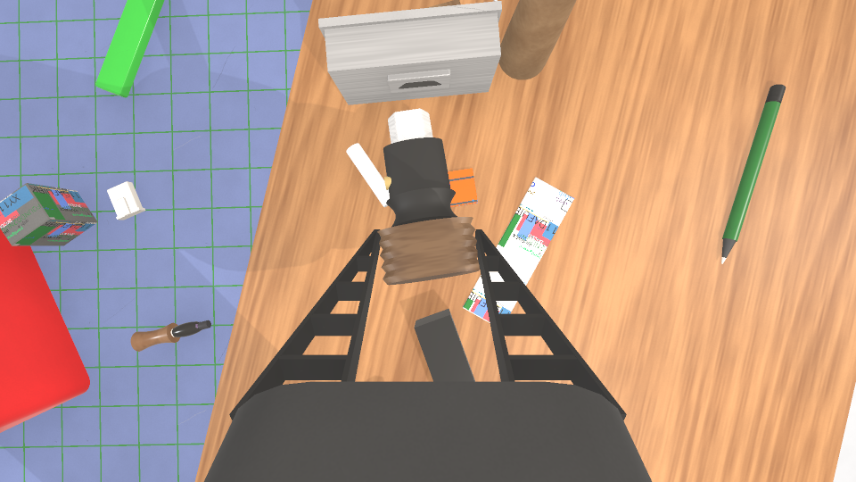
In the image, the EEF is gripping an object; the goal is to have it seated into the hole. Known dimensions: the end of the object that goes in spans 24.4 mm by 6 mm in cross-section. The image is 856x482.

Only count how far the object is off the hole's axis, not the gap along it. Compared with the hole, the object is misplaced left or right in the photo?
Left
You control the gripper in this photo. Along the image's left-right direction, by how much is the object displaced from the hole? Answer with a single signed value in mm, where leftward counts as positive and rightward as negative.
+8 mm
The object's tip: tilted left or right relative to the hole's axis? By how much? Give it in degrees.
left, 4°
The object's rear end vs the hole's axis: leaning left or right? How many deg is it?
right, 4°
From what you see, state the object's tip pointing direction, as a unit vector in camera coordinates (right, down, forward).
[-0.15, -0.96, 0.23]
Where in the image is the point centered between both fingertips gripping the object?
(427, 235)
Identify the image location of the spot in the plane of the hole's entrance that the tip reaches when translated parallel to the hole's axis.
(405, 82)
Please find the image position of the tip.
(407, 113)
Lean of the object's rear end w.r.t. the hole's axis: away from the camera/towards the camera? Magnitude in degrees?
towards, 12°
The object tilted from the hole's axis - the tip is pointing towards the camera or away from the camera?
away
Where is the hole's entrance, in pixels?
(419, 84)
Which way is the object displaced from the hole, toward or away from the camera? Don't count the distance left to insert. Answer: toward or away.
toward
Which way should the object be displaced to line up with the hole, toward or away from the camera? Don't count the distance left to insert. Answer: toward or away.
away
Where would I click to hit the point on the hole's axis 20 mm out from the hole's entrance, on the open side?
(422, 118)
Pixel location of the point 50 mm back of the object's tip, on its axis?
(420, 193)
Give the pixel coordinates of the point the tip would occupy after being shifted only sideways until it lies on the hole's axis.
(422, 114)
